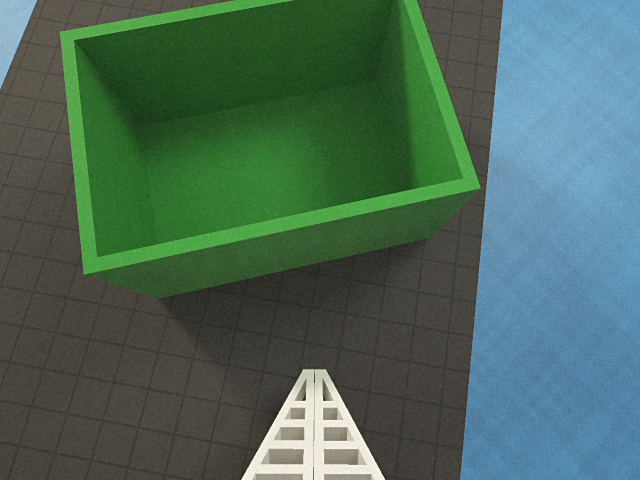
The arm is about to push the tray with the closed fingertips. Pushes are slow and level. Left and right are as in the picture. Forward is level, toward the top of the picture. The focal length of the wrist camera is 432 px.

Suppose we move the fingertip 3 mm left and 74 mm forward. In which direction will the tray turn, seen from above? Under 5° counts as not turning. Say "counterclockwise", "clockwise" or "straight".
counterclockwise

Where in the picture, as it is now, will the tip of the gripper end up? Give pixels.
(307, 176)

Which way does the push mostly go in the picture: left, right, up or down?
up

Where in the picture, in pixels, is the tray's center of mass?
(272, 155)

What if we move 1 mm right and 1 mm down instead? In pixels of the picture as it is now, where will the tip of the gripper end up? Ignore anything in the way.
(317, 374)

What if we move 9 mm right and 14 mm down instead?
(337, 372)

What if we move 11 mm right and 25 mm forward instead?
(344, 304)
